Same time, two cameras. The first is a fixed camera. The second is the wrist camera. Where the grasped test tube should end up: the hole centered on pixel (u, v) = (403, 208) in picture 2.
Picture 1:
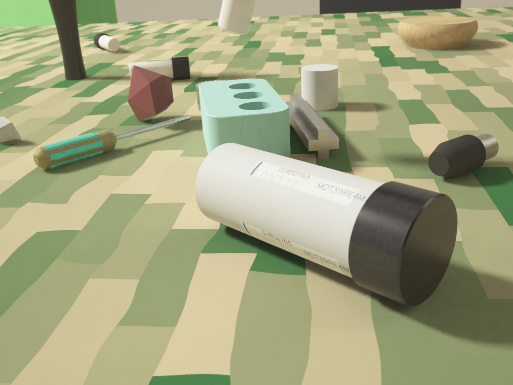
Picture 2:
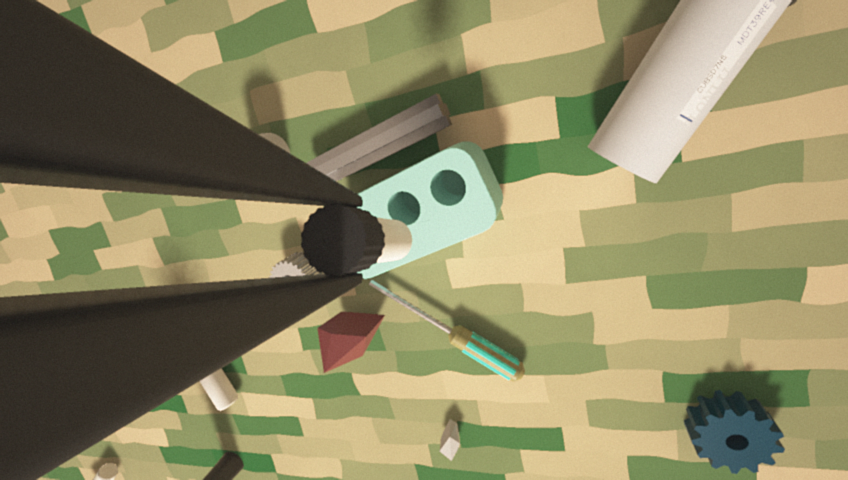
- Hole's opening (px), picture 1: (248, 95)
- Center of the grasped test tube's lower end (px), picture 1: (233, 29)
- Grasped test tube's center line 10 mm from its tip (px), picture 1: (237, 8)
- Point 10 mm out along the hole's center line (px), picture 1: (247, 75)
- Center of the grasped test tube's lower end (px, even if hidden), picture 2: (393, 240)
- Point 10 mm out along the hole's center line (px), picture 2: (395, 214)
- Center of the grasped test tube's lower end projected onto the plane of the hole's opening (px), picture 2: (420, 216)
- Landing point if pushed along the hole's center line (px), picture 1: (237, 98)
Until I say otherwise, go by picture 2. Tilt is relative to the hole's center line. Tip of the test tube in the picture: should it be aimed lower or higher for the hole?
higher
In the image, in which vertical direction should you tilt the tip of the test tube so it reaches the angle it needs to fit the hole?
Up
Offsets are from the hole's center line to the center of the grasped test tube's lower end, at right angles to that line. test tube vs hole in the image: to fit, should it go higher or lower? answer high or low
high
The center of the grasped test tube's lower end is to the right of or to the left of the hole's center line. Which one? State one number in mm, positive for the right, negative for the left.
+7.5
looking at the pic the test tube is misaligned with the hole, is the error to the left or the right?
to the right
